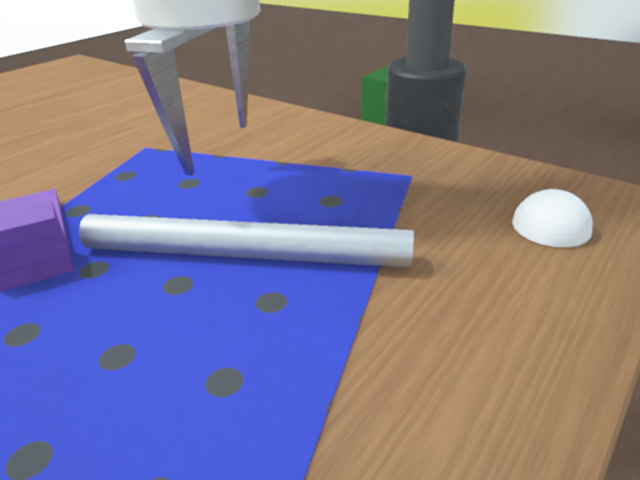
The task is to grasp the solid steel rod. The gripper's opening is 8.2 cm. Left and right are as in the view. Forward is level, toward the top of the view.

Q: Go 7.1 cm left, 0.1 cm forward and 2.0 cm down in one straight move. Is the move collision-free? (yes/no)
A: yes
